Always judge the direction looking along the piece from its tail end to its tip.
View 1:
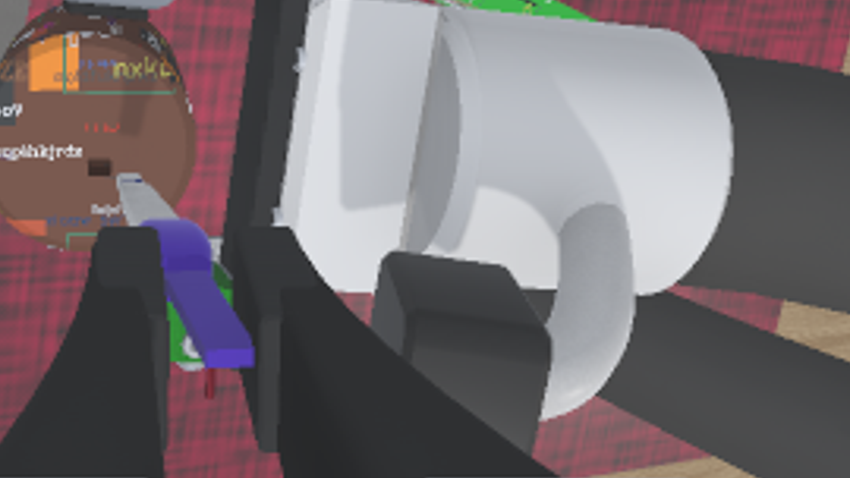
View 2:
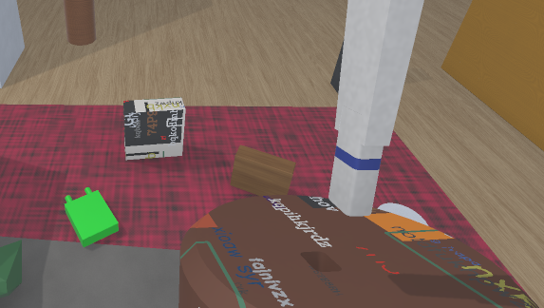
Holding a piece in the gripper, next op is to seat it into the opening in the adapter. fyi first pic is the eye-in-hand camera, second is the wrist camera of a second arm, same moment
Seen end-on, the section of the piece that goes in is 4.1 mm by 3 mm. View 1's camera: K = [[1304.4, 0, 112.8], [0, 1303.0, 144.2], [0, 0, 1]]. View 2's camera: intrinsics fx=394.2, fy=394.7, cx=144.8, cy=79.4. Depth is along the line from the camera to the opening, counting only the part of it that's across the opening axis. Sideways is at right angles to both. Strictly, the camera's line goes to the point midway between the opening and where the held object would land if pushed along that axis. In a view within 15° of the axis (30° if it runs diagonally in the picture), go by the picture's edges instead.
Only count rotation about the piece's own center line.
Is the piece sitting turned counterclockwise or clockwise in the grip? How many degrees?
0 degrees
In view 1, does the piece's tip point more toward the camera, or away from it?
Away
